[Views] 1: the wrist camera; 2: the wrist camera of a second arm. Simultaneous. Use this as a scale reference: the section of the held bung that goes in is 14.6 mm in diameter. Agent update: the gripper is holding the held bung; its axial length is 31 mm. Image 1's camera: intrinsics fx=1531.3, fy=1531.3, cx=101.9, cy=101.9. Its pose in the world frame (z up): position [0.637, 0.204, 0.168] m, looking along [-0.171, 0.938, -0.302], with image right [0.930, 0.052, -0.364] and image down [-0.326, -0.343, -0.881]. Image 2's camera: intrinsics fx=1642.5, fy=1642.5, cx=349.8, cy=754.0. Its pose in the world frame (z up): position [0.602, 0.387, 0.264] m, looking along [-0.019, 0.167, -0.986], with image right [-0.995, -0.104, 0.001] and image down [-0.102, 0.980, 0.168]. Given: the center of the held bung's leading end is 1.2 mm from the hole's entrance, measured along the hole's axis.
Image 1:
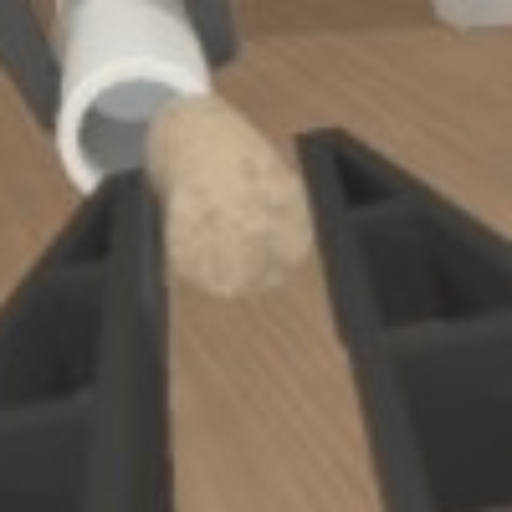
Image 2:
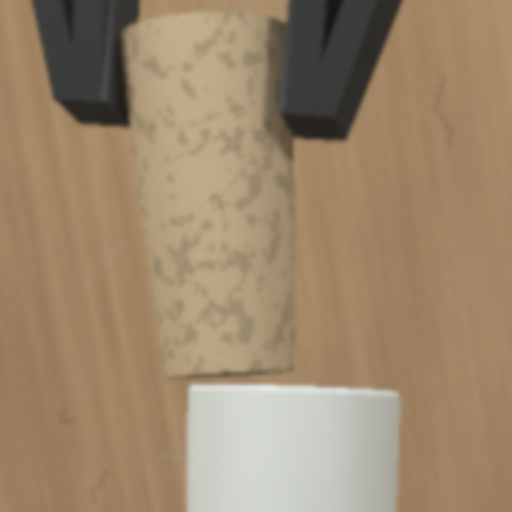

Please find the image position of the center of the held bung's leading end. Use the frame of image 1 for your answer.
(196, 142)
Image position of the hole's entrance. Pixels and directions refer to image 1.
(139, 138)
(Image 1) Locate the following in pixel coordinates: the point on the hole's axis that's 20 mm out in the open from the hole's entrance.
(144, 195)
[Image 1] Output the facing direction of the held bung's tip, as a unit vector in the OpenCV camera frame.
[-0.09, -0.26, 0.96]
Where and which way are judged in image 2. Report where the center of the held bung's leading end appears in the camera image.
(229, 374)
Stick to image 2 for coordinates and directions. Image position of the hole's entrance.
(294, 389)
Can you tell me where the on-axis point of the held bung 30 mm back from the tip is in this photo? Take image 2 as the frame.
(205, 42)
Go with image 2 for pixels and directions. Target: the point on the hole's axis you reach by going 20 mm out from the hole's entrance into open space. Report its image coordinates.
(300, 167)
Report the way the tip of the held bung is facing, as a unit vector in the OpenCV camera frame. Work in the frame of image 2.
[0.06, 0.98, 0.20]
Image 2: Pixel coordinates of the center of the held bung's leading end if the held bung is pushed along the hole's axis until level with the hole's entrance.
(229, 387)
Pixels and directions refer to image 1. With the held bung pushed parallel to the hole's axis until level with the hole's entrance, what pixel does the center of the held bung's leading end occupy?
(195, 139)
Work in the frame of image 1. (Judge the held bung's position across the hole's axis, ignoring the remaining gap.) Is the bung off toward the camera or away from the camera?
away from the camera
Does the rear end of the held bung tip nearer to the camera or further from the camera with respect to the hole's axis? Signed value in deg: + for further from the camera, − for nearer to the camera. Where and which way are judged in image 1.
-1
